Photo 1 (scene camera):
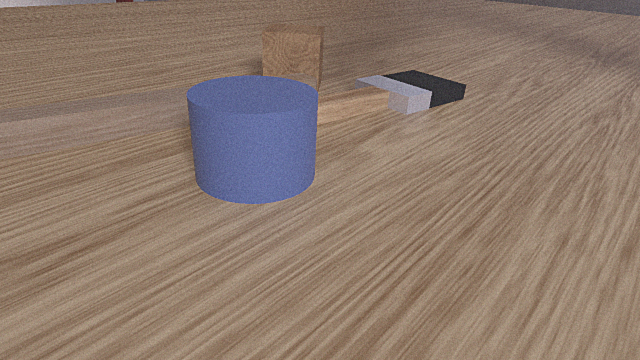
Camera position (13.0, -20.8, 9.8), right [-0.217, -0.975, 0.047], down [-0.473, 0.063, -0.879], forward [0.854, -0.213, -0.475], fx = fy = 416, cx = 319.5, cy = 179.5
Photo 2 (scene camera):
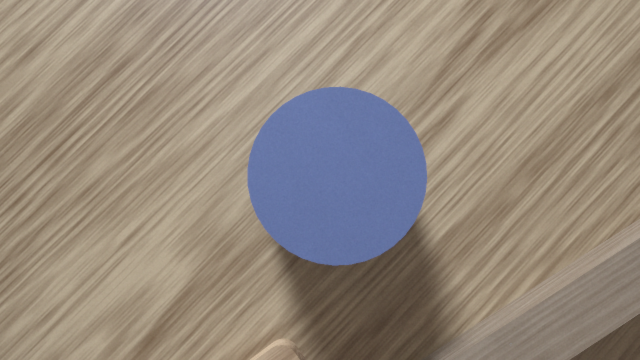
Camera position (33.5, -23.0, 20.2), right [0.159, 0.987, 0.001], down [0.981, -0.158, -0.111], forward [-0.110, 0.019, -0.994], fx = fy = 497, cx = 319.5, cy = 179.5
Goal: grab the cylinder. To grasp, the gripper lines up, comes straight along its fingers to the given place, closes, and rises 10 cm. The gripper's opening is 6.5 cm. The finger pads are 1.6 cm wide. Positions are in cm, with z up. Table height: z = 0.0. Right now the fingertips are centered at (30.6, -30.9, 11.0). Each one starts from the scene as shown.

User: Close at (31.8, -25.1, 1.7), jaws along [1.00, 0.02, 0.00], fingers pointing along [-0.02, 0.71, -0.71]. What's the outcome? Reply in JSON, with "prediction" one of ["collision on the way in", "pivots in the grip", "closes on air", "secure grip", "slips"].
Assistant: {"prediction": "slips"}

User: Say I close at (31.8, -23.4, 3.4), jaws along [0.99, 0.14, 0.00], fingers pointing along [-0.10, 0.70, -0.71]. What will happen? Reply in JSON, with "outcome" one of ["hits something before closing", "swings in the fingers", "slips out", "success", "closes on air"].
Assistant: {"outcome": "success"}

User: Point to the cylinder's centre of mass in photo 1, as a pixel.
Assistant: (255, 134)
